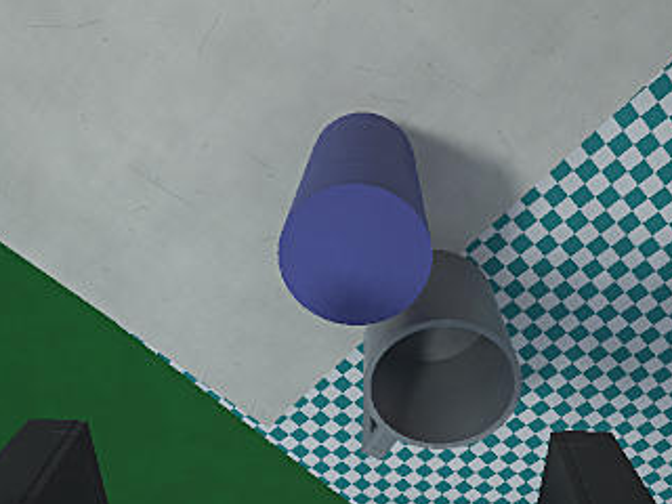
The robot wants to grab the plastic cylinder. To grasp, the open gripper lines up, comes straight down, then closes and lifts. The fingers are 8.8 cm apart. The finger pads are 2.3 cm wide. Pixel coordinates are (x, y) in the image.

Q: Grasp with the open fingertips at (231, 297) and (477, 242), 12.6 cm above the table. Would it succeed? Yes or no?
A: No
